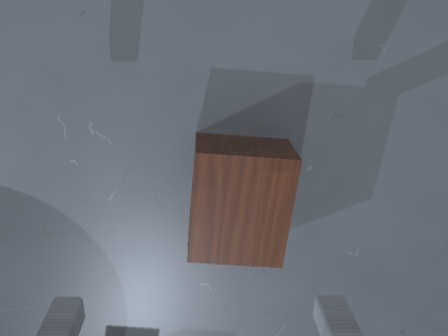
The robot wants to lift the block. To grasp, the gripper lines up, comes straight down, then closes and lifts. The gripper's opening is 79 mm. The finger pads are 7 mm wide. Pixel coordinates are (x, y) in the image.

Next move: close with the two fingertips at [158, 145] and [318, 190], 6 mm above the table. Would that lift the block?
Yes
